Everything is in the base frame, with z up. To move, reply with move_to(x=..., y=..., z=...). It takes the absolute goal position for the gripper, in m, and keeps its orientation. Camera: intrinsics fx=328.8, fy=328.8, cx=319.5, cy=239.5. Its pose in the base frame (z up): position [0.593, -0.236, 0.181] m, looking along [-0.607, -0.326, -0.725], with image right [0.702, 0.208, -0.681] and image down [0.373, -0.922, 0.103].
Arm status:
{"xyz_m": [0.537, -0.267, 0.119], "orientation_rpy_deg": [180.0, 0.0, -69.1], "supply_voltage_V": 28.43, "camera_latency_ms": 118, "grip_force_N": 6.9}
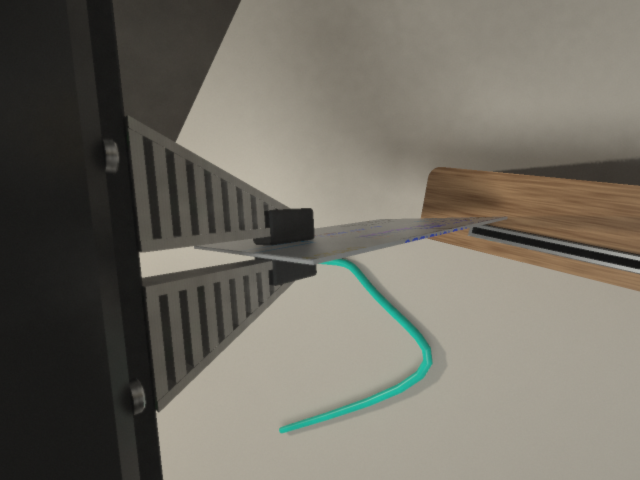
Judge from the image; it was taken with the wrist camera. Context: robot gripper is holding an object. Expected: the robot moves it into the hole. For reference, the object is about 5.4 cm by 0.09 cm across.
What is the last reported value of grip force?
6.9 N
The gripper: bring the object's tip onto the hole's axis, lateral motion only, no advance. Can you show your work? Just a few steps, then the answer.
Now at [0.537, -0.267, 0.119]
Move by [0.042, 0.005, 0.000]
x: 0.537 + 0.042 = 0.579
y: -0.267 + 0.005 = -0.262
z: 0.119 + 0.000 = 0.119
Answer: move_to(x=0.579, y=-0.262, z=0.119)
